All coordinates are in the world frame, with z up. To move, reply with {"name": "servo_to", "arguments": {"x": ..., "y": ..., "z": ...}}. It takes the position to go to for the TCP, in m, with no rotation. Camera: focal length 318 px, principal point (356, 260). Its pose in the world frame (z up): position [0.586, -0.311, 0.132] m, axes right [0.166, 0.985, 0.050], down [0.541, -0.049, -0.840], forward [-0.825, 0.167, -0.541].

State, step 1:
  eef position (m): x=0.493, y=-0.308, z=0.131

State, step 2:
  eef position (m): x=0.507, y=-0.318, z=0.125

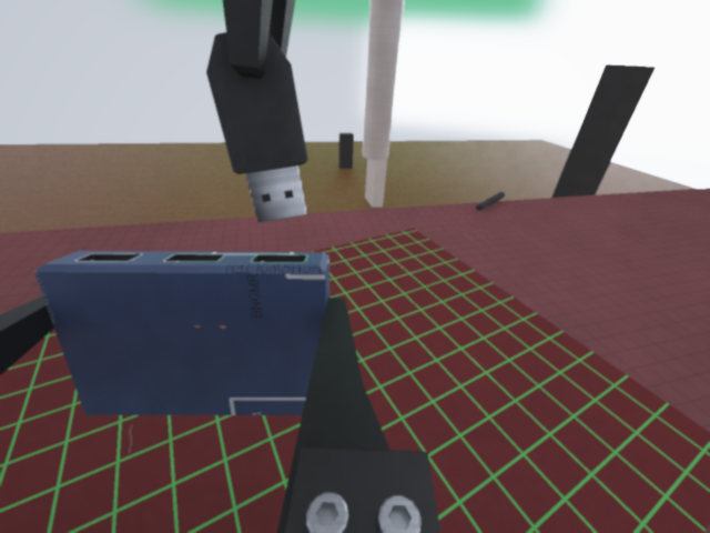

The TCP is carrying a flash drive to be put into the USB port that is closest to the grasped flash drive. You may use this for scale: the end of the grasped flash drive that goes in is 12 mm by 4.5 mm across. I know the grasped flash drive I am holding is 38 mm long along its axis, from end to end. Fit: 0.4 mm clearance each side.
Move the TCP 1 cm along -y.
{"name": "servo_to", "arguments": {"x": 0.507, "y": -0.328, "z": 0.125}}
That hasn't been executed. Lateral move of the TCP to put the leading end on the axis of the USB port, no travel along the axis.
{"name": "servo_to", "arguments": {"x": 0.510, "y": -0.319, "z": 0.126}}
